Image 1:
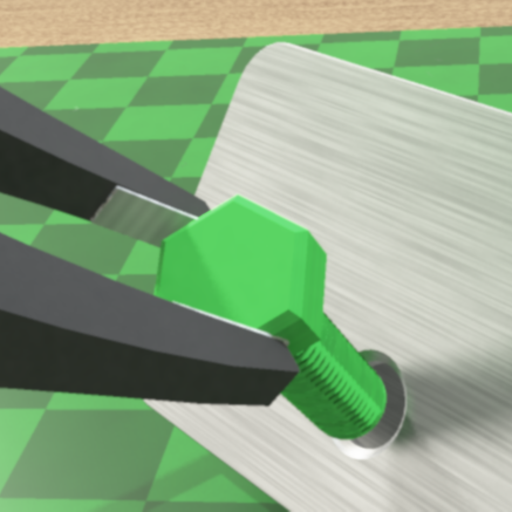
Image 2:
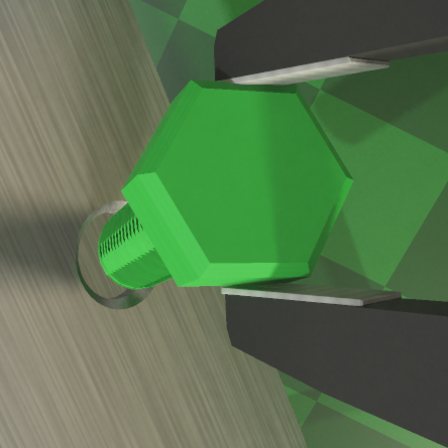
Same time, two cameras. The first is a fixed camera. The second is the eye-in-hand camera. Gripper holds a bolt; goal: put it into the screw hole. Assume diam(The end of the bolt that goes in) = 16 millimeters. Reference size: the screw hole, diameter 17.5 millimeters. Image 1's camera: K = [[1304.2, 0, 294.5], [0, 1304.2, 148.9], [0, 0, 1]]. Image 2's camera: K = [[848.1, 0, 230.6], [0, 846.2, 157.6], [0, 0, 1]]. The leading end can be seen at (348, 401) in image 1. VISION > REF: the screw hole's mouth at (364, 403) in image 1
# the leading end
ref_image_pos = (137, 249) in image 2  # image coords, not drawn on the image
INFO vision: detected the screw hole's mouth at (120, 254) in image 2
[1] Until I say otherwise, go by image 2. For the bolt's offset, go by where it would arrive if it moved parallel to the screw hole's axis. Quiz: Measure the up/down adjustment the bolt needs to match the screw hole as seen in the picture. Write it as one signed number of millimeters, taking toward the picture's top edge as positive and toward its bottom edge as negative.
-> -0.9 mm

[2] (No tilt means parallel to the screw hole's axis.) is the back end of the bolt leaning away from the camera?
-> no

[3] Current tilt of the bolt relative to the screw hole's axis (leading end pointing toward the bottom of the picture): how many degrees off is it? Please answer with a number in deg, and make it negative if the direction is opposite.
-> +7.2

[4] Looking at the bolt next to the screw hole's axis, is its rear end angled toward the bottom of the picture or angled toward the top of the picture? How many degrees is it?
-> up, 7.2 deg
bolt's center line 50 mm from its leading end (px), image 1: (259, 309)
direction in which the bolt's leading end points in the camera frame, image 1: [0.33, 0.46, 0.83]
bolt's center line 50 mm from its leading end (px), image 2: (216, 198)
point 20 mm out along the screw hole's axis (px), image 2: (187, 251)
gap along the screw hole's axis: 5.8 mm
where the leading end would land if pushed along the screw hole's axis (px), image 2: (118, 250)
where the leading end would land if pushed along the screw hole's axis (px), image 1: (368, 405)
